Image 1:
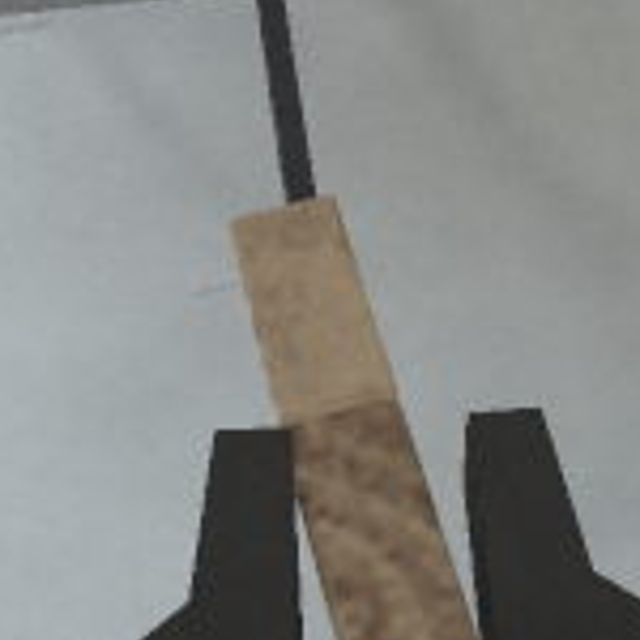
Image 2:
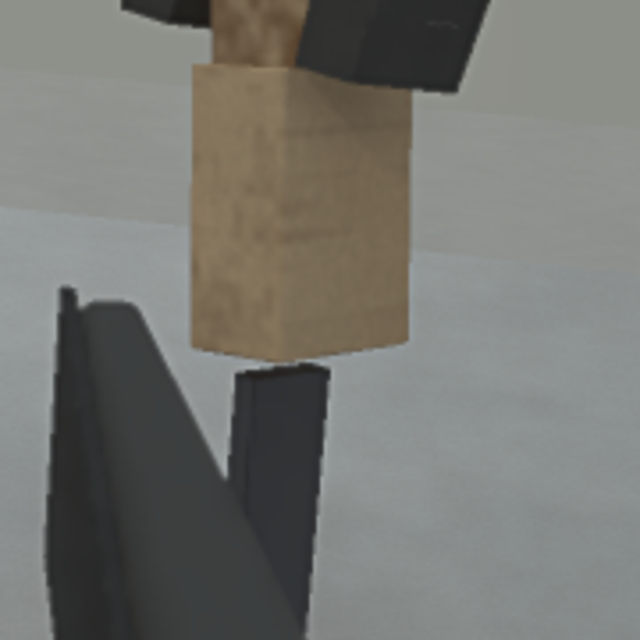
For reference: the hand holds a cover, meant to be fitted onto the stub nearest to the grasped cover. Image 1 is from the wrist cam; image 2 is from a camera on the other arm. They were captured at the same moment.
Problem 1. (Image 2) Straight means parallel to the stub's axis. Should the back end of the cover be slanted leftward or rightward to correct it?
It should be slanted rightward.
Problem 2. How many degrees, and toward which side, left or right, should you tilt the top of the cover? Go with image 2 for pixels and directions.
4 degrees, right
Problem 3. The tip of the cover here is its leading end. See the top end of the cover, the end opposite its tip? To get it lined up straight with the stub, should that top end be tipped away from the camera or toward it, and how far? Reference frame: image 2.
Toward the camera, 5 degrees.
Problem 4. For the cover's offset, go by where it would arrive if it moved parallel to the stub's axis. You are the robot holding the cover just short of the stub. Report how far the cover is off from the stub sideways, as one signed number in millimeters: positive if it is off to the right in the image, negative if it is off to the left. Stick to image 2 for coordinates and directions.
+0.9 mm
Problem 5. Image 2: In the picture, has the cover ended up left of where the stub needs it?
No
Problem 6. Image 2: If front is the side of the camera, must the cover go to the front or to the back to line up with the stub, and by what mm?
To the back, 1.0 mm.
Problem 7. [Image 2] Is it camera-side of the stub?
Yes.
